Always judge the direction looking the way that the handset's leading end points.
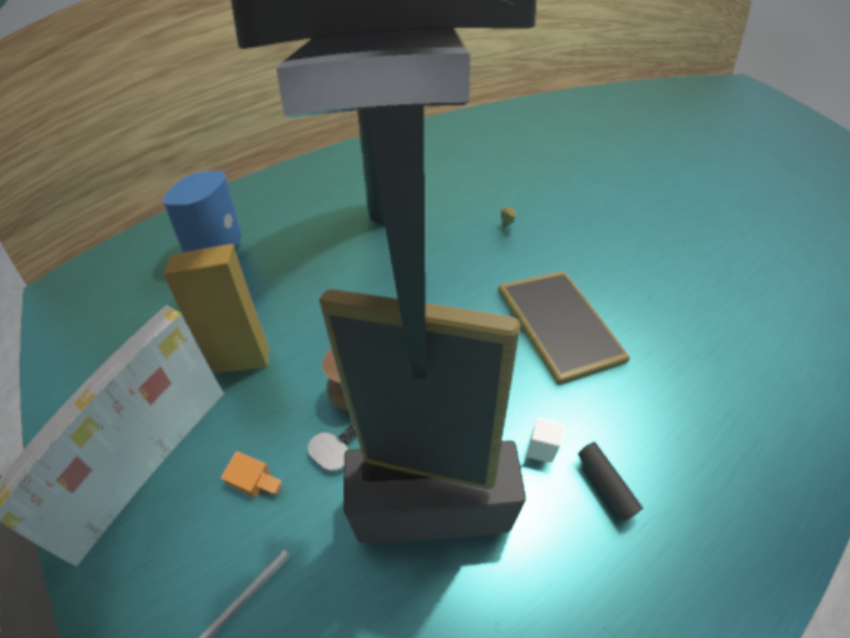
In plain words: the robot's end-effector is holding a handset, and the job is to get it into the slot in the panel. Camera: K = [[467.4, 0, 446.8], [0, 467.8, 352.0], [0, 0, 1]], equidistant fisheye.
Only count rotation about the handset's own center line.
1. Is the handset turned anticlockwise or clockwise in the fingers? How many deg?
clockwise, 17 deg

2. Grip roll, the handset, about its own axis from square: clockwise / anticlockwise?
clockwise
